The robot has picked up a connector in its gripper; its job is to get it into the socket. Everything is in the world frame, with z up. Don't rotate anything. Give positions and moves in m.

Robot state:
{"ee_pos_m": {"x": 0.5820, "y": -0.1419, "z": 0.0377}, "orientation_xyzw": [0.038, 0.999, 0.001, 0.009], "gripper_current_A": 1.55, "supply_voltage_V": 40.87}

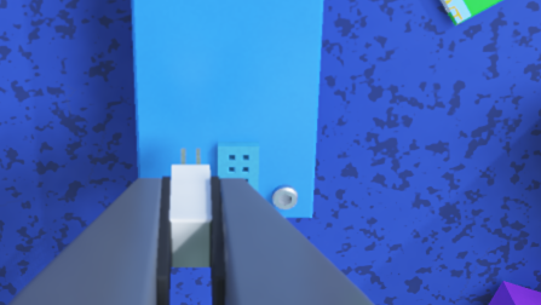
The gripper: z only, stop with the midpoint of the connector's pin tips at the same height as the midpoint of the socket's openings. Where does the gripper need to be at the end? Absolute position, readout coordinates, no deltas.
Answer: {"x": 0.5820, "y": -0.1419, "z": 0.0316}
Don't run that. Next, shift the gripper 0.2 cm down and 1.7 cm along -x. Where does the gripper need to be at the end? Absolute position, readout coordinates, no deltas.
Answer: {"x": 0.5650, "y": -0.1419, "z": 0.0357}
